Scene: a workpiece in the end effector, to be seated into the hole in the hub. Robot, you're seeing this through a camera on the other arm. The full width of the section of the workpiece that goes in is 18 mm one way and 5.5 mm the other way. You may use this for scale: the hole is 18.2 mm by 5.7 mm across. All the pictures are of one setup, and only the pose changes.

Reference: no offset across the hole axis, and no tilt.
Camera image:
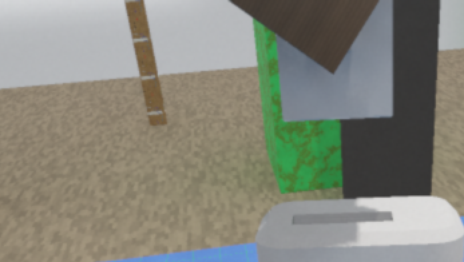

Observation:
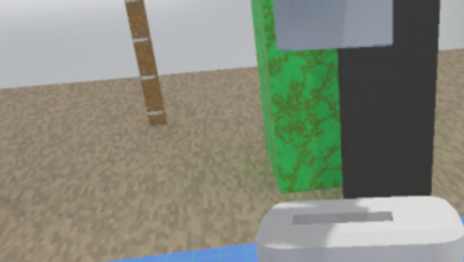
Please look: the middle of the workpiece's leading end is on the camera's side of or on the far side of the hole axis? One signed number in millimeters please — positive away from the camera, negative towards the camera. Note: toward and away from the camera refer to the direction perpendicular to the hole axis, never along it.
0.0
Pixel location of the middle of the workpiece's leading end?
(335, 47)

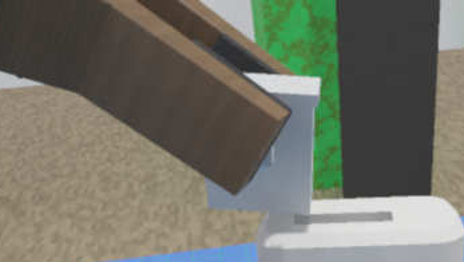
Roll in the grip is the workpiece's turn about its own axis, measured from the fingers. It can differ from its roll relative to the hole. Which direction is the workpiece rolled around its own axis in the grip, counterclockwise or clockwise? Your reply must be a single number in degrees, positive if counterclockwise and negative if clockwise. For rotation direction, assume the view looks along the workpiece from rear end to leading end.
11
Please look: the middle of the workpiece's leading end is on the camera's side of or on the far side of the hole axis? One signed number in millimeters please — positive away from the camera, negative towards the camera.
1.6
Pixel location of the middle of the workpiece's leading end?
(261, 203)

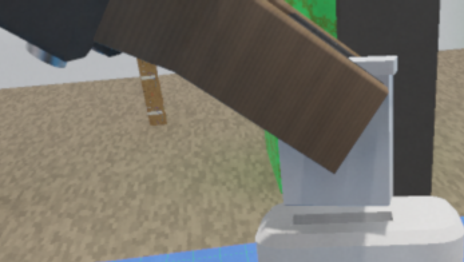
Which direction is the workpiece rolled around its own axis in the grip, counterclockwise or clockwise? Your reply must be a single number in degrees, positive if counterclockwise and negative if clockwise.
-8
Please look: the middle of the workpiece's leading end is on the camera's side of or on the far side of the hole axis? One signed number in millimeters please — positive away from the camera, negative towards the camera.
-4.8
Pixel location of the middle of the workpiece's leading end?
(338, 201)

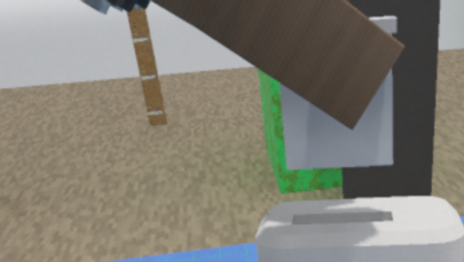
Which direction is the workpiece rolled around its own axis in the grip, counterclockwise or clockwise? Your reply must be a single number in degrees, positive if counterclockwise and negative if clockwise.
-12
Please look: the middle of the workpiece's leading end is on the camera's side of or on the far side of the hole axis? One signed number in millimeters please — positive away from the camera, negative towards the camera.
0.0
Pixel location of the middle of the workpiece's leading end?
(340, 163)

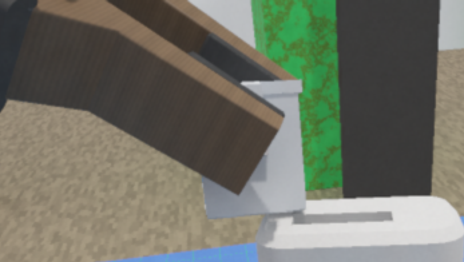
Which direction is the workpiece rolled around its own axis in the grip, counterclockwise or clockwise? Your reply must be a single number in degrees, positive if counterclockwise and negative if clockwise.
19
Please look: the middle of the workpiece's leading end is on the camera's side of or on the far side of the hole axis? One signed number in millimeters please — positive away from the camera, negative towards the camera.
3.6
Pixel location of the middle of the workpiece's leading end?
(256, 213)

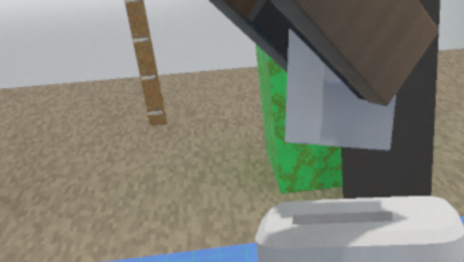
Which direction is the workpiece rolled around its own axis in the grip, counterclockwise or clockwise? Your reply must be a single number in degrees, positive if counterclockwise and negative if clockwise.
-32
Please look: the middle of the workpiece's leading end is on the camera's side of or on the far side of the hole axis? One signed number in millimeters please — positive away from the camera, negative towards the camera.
2.3
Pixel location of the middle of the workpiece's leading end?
(337, 144)

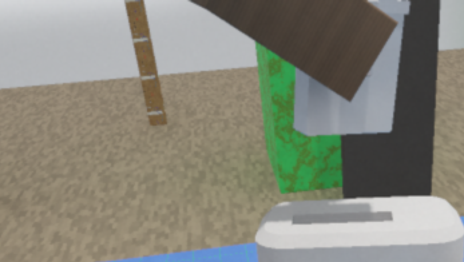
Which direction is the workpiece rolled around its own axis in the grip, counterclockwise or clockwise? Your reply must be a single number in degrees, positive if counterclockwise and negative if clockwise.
29
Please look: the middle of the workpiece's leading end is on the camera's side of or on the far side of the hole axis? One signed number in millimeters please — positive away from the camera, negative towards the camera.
11.9
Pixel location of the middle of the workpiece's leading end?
(343, 131)
